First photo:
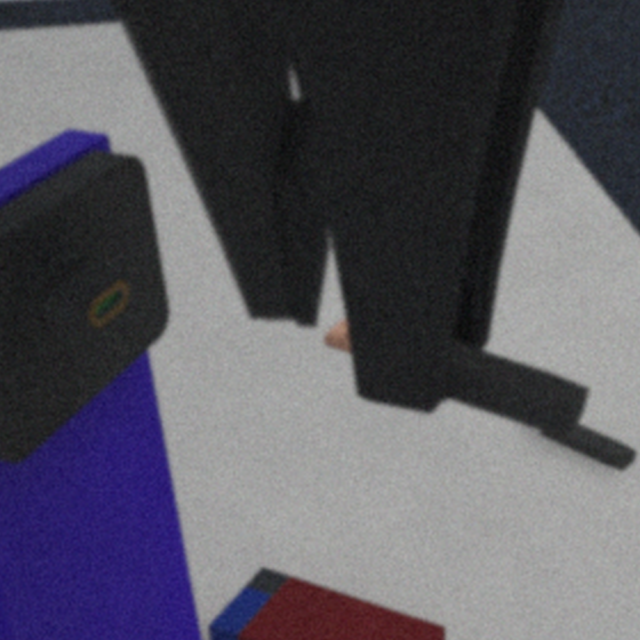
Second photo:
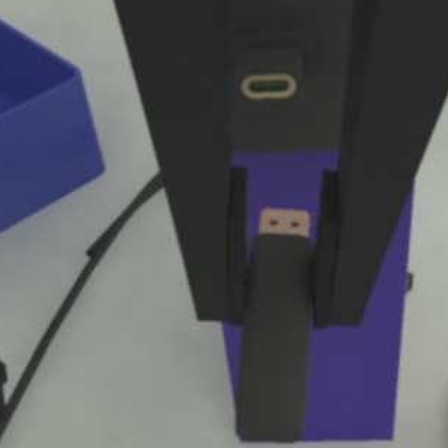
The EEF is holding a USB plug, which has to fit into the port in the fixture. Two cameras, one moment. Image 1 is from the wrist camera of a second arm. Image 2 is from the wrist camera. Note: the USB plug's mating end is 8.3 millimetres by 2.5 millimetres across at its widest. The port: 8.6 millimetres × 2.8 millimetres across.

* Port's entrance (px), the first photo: (109, 303)
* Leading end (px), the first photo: (334, 330)
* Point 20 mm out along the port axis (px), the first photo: (215, 322)
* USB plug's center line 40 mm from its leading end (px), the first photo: (565, 407)
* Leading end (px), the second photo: (285, 213)
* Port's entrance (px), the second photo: (268, 86)
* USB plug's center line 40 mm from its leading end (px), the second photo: (269, 420)
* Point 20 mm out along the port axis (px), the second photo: (266, 145)
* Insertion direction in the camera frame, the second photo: [0.02, -0.76, 0.65]
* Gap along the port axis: 39.7 mm
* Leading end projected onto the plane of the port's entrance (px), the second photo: (287, 86)
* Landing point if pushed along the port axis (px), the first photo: (122, 294)
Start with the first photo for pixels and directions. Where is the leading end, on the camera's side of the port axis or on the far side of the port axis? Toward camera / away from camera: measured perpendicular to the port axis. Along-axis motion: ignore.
Far side
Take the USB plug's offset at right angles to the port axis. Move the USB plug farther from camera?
No
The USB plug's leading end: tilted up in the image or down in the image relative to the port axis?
Up
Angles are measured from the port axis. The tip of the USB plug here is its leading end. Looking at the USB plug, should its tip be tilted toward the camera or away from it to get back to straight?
away
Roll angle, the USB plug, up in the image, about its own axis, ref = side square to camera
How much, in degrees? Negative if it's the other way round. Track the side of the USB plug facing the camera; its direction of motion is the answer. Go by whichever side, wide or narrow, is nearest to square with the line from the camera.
-31
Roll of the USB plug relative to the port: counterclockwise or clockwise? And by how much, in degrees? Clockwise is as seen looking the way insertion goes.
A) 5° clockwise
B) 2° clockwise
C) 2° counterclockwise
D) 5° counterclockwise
A
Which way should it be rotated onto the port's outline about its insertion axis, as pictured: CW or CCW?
CCW
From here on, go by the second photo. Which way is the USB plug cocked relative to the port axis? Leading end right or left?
Right
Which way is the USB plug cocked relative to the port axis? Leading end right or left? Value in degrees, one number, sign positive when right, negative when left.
+2
